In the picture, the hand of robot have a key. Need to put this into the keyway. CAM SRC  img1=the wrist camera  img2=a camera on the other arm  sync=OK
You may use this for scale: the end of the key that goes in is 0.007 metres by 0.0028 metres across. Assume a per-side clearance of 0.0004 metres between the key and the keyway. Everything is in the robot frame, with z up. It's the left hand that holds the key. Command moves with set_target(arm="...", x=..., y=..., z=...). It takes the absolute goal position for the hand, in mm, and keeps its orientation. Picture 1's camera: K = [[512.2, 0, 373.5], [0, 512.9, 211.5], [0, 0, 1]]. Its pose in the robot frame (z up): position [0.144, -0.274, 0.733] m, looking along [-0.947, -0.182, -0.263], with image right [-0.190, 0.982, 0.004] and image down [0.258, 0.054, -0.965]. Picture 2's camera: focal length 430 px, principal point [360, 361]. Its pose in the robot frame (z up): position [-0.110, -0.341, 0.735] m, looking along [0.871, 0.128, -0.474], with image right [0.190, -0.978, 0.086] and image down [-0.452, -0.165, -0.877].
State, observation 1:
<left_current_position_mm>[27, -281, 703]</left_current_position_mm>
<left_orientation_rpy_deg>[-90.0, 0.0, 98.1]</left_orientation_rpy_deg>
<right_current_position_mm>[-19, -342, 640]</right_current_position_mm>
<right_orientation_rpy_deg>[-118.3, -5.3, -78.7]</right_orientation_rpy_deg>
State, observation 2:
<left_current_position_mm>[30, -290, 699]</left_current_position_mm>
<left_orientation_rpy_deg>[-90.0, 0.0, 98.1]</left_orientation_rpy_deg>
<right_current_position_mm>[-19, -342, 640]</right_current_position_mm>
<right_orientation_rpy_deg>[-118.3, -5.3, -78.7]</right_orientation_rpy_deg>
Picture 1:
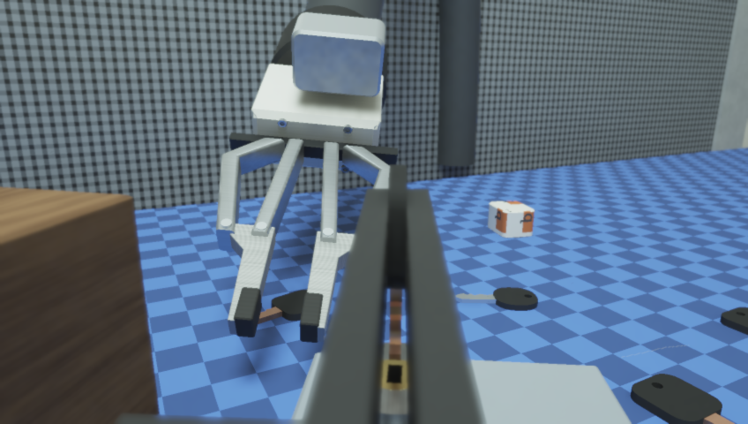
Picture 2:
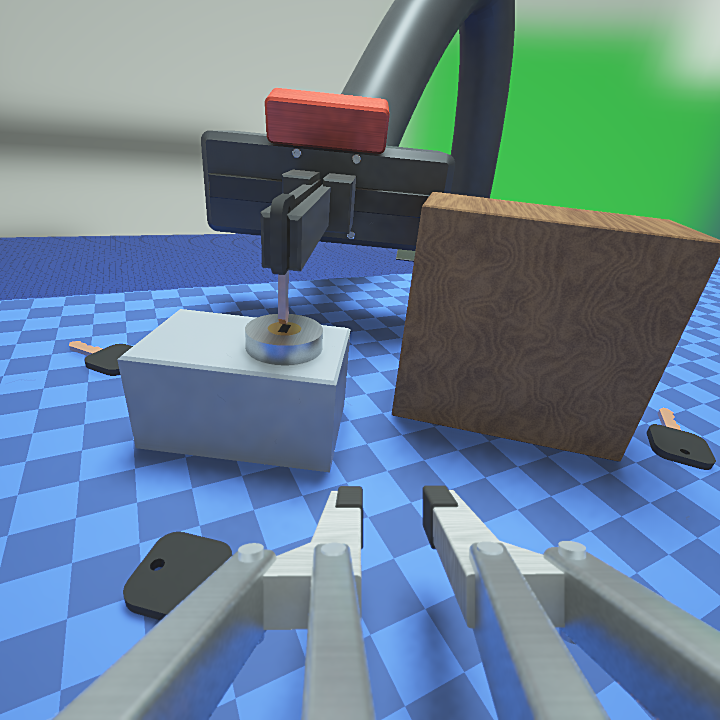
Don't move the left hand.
set_target(arm="left", x=30, y=-290, z=699)

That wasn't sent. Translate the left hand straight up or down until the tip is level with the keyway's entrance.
set_target(arm="left", x=30, y=-290, z=696)

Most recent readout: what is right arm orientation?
[-118.3, -5.3, -78.7]
